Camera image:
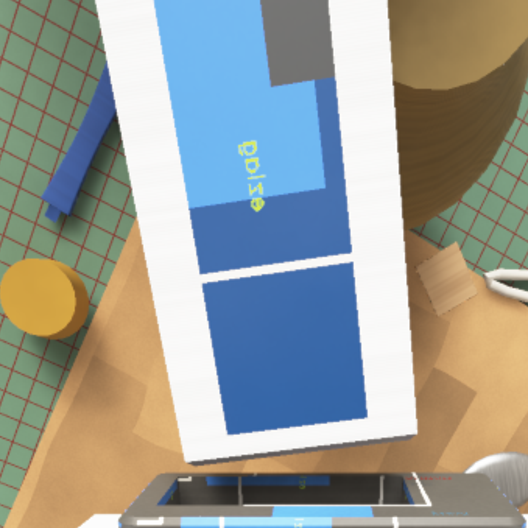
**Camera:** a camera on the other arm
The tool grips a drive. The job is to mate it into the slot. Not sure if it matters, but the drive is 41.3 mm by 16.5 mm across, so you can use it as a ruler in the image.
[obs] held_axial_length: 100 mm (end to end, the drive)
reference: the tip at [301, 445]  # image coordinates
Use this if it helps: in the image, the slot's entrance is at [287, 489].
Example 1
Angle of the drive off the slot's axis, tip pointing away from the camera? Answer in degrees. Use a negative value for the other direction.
-0.2
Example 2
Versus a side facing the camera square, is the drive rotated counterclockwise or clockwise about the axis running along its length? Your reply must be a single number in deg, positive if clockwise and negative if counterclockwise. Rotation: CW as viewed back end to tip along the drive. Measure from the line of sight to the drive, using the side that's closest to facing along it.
3.0
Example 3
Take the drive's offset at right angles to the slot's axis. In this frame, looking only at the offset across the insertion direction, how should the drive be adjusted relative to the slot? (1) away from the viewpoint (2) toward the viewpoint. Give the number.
2
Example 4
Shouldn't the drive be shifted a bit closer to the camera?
Yes
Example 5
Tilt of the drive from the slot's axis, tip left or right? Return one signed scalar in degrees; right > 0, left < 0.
7.0
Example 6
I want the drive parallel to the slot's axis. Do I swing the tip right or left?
Left
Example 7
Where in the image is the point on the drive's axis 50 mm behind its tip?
[262, 142]
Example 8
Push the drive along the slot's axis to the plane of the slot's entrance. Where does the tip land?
[302, 483]
